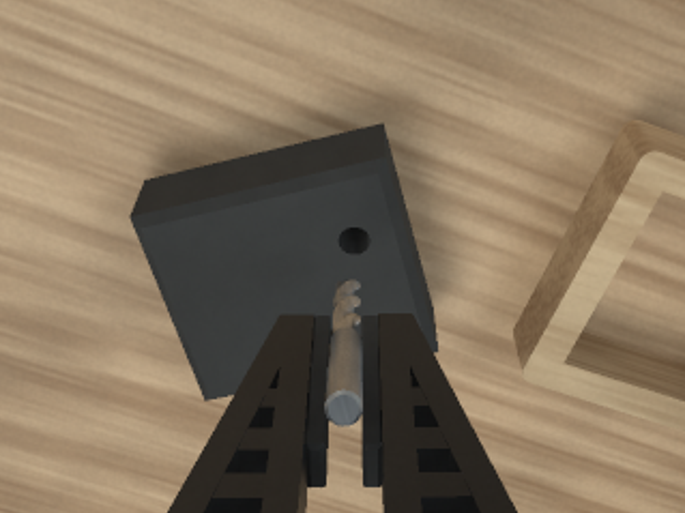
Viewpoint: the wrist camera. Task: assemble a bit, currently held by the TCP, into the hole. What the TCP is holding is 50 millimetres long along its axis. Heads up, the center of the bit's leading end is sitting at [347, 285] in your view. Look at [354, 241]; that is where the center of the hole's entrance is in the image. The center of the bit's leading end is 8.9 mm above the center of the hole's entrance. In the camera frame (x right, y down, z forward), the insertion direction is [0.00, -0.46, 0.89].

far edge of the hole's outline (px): [354, 254]
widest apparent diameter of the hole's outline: 32 px
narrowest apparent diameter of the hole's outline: 27 px
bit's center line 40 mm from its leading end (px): [344, 376]
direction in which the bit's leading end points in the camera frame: [0.00, -0.15, 0.99]
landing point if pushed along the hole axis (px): [348, 253]
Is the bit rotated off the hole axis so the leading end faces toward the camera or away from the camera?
away
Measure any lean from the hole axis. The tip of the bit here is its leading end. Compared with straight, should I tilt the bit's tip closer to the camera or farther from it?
Closer to the camera.
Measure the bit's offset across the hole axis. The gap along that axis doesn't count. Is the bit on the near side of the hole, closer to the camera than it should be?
No
